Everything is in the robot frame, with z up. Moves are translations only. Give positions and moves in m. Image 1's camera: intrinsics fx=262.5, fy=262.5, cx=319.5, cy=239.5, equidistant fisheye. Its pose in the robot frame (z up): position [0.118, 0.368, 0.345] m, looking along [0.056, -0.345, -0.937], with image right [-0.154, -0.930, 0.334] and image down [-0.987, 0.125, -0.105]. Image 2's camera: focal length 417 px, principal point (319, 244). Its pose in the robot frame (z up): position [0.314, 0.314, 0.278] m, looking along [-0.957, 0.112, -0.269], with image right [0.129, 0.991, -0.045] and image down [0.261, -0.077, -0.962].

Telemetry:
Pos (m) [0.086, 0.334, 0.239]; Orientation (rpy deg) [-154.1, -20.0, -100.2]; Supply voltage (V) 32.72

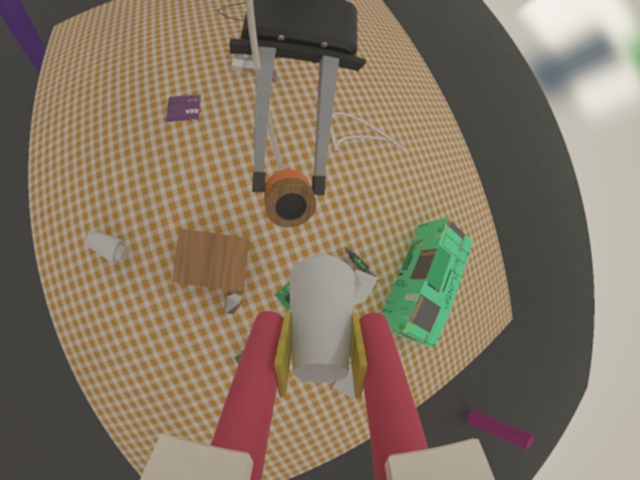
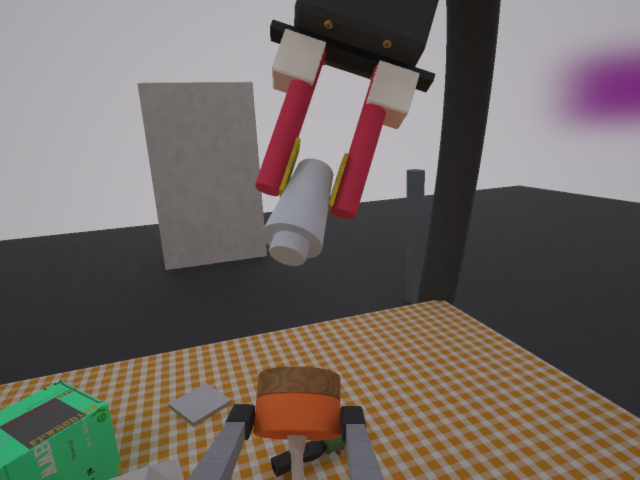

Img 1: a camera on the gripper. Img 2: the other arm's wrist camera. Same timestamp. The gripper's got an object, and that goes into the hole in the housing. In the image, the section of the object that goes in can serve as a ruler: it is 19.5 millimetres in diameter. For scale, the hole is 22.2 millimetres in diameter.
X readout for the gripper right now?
0.086
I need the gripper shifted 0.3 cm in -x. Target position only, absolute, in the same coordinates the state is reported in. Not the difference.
[0.083, 0.334, 0.239]
